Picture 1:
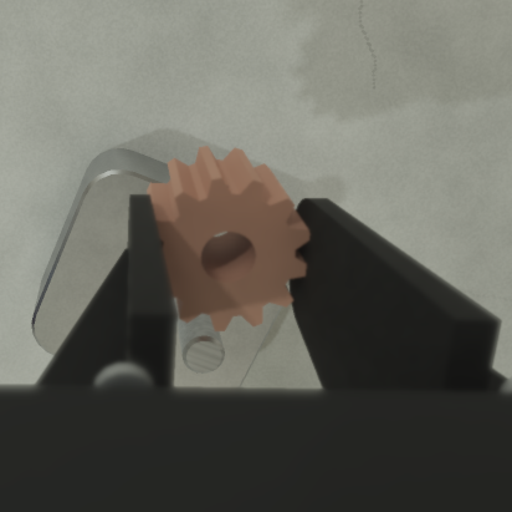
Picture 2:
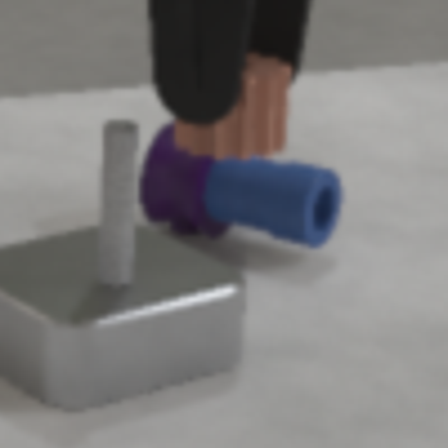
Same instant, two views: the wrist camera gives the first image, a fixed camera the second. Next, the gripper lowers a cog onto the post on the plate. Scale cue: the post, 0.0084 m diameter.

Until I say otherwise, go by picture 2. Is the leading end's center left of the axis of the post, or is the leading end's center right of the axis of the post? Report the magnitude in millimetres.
Right, 26 mm

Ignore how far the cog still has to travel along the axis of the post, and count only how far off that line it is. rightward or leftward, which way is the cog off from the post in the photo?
rightward

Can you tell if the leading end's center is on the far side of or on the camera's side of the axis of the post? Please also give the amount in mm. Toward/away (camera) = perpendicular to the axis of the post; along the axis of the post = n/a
Camera's side, 15 mm

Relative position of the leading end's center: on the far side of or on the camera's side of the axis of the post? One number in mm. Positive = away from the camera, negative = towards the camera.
-15

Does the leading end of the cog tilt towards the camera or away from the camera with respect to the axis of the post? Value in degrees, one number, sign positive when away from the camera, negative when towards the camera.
-1
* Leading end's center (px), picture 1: (213, 214)
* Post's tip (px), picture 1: (204, 356)
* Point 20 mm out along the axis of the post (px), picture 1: (218, 421)
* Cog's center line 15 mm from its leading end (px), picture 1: (225, 247)
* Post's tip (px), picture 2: (121, 123)
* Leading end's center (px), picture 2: (230, 143)
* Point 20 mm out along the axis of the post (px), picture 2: (124, 42)
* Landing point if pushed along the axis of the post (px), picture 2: (229, 147)
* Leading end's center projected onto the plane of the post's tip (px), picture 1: (212, 212)
